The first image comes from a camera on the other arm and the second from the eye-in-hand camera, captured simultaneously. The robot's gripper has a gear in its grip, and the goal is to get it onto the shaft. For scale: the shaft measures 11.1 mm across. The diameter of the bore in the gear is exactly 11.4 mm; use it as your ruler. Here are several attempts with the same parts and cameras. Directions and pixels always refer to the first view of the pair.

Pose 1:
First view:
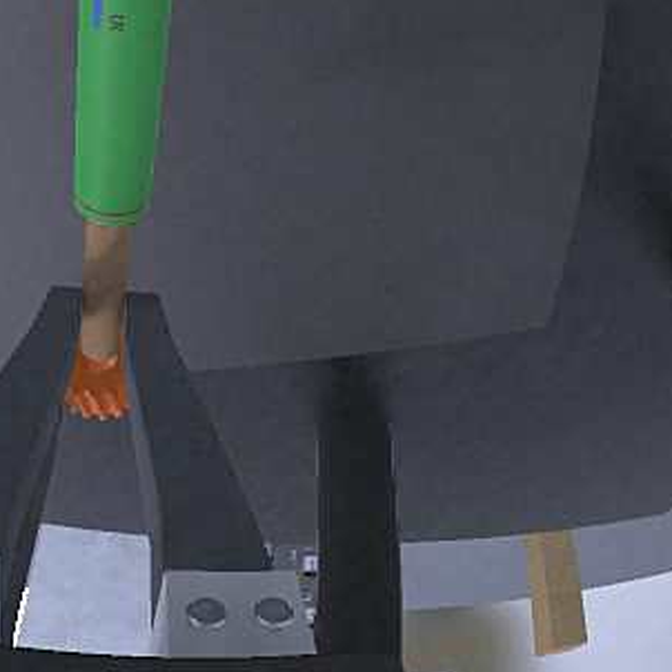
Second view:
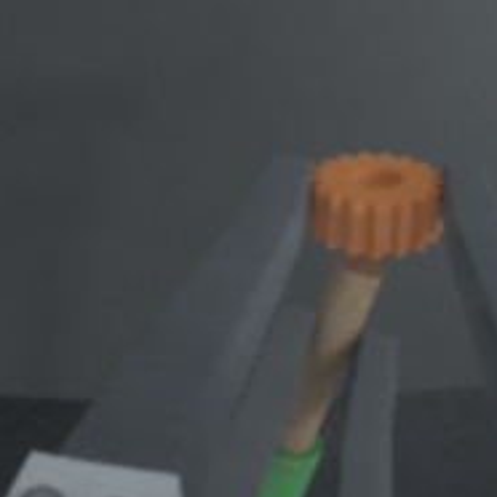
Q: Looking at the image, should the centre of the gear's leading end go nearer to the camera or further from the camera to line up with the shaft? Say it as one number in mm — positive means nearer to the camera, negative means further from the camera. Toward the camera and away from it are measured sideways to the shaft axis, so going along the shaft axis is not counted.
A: +2
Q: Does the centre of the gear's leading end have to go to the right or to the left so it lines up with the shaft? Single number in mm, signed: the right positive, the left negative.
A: 0
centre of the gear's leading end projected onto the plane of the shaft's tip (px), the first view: [100, 340]

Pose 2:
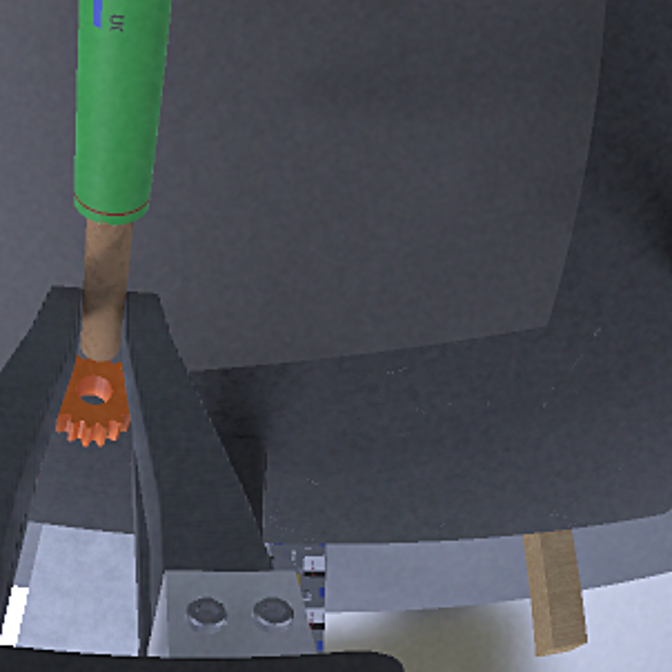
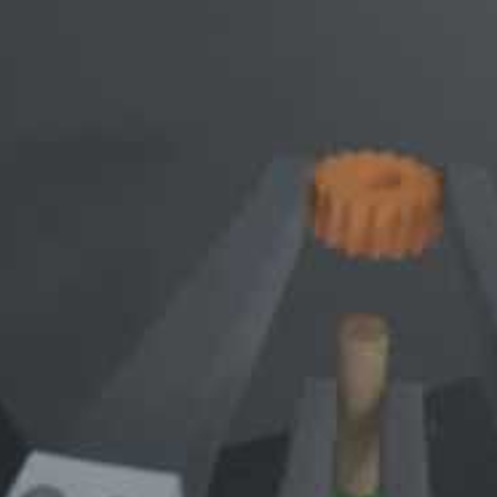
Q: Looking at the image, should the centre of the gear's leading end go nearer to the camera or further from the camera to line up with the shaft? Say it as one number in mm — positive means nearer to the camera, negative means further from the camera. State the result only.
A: +2
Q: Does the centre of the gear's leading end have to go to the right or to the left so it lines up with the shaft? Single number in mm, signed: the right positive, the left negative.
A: +1
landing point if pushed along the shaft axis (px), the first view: [98, 339]

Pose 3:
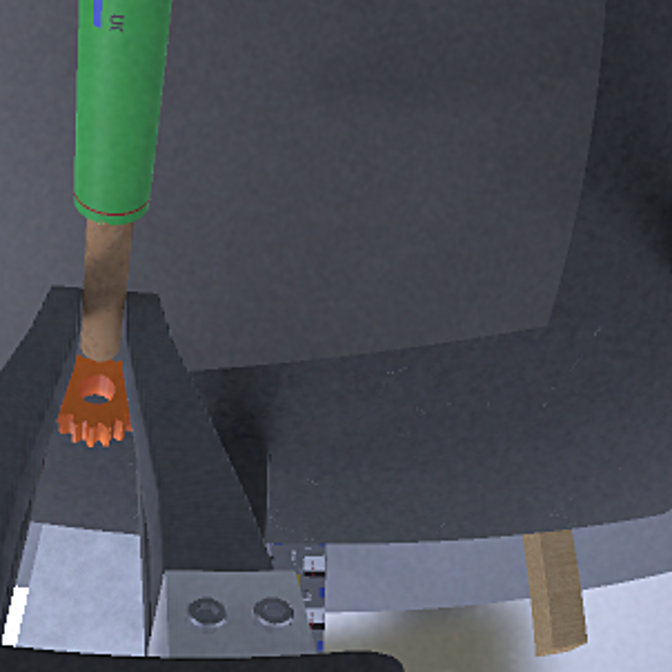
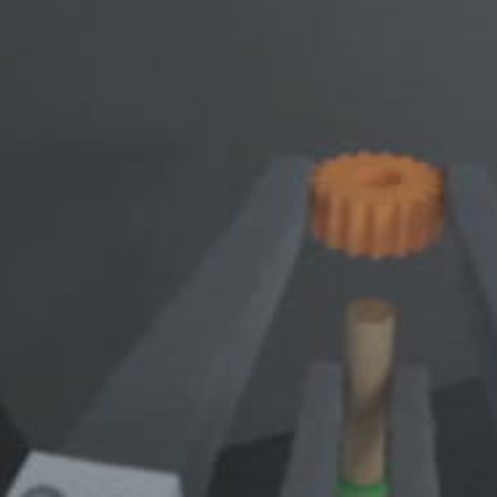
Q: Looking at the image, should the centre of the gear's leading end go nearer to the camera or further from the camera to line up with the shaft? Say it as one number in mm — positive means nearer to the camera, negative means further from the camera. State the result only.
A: 0
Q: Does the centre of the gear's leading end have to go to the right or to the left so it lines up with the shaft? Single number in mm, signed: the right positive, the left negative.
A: 0
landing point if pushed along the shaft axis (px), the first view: [100, 346]
